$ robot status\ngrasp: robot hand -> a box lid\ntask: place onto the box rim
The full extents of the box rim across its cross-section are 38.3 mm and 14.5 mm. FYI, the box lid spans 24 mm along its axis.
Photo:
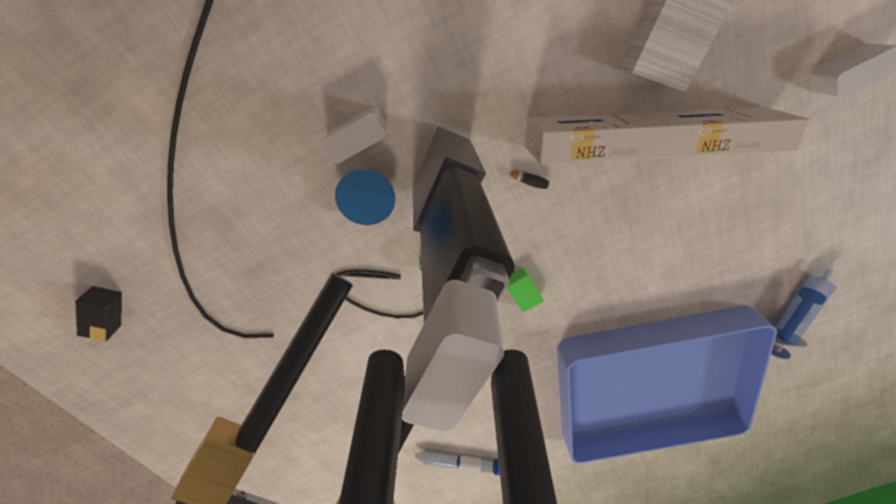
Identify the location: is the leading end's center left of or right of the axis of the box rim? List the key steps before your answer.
Leading end at (449, 329), box rim at (470, 313)
Gap along the axis ≈ 14.1 mm
Pushed straight on, it lands at (446, 304)
Its miss has a component of 23.0 px left
Scale that way ≈ 2.7 px/mm
Offset = 23.0 / 2.7 = 8.5 mm
Answer: left

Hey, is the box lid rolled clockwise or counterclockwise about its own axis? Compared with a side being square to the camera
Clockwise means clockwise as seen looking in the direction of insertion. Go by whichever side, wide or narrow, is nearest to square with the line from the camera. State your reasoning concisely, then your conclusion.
Across its leading end, its midline runs from (424, 322) to (473, 336)
Square to the camera, that would run from (422, 329) to (475, 329)
So it's rolled about 23° clockwise
Answer: clockwise

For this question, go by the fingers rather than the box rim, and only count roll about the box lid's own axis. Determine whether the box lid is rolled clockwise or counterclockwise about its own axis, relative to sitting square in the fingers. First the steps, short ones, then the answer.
Across its leading end, its midline runs from (424, 322) to (473, 336)
Square in the fingers, that would run from (422, 329) to (475, 329)
So it's rolled about 22° clockwise
Answer: clockwise

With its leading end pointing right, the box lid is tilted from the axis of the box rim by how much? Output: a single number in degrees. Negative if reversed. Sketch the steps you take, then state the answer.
Leading end at (449, 329)
20 mm back along its center line: (449, 377)
If it were straight, that would be at (454, 373)
The difference has a component of 5.8 px left
At about 3.36 px/mm, that's 5.8 / 3.36 = 1.7 mm
Its tail end leans asin(1.7 / 20) = 5° that way, so its leading end points right
Answer: +5

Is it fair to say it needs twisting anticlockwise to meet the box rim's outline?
No

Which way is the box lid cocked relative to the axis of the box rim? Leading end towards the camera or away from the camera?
towards

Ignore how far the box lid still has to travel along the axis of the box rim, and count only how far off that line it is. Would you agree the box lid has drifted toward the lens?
Yes
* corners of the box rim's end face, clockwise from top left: (475, 266), (511, 278), (466, 355), (433, 345)
